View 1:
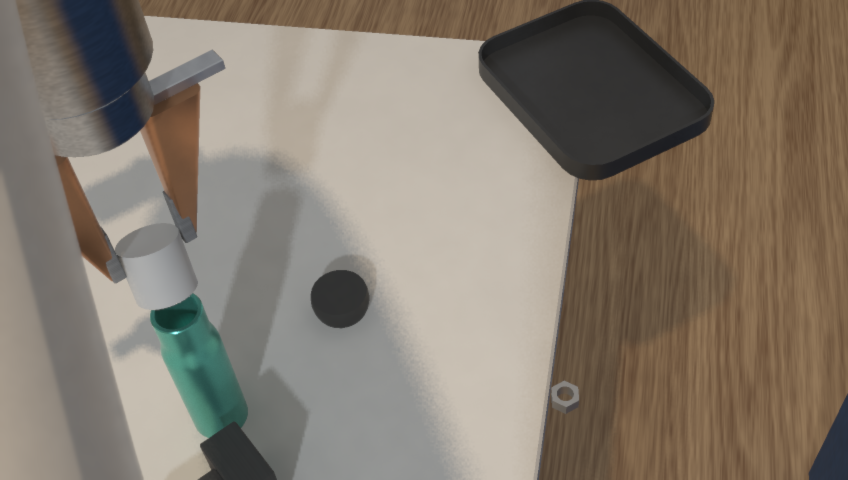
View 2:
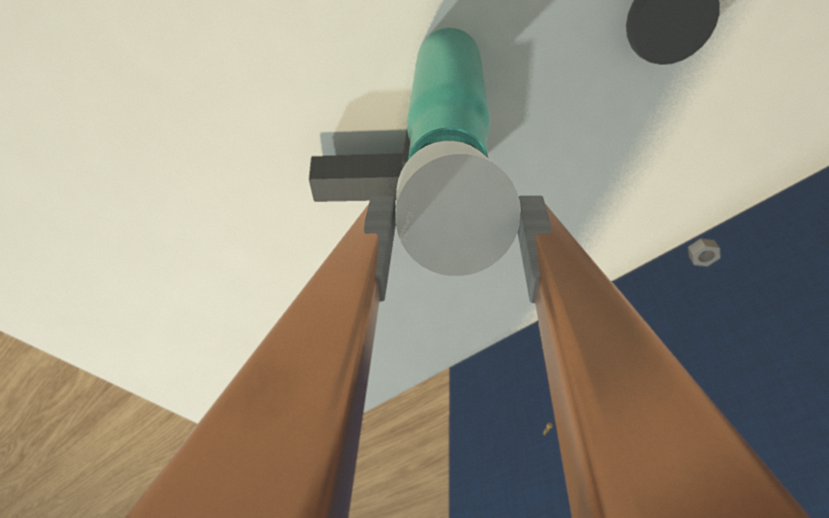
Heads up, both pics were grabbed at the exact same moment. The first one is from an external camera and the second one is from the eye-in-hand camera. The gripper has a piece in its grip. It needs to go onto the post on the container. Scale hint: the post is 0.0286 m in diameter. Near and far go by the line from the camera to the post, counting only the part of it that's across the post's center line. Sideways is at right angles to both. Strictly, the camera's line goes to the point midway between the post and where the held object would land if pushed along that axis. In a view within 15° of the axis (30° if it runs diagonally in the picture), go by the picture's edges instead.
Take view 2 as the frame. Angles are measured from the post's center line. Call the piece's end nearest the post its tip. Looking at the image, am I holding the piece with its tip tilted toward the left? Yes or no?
Yes
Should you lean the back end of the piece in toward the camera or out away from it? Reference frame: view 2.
away
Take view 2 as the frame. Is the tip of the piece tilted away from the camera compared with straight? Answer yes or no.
yes
